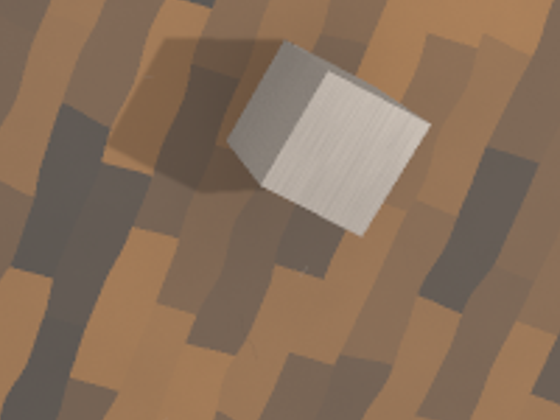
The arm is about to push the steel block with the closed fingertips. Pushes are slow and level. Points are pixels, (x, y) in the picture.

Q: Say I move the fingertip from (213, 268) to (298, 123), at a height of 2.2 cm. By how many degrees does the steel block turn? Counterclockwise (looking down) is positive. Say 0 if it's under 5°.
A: -29
